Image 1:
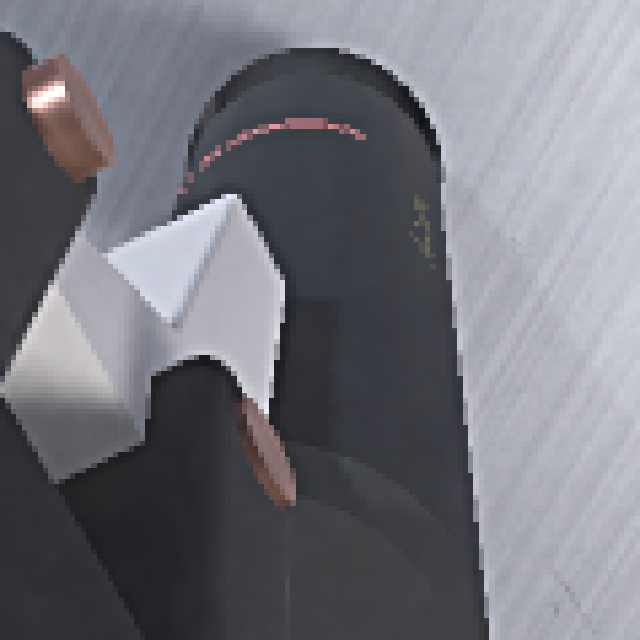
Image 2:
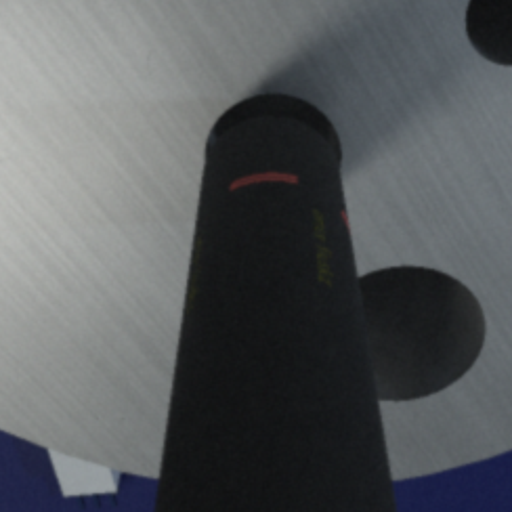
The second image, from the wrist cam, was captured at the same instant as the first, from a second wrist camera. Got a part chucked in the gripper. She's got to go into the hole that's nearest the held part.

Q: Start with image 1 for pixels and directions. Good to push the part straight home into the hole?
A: Yes. It's lined up and straight, so push it straight in.
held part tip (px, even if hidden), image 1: (313, 195)
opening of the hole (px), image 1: (314, 175)
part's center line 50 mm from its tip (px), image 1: (294, 355)
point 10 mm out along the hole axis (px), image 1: (311, 200)
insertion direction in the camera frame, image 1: [0.00, -0.35, 0.94]
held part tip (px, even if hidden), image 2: (271, 174)
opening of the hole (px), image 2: (273, 158)
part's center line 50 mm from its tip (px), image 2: (273, 353)
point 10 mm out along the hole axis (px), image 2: (273, 183)
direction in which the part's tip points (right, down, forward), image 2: [-0.01, -0.50, 0.86]
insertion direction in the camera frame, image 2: [0.00, -0.50, 0.86]
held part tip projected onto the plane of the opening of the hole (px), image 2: (271, 157)
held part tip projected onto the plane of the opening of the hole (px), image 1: (315, 178)
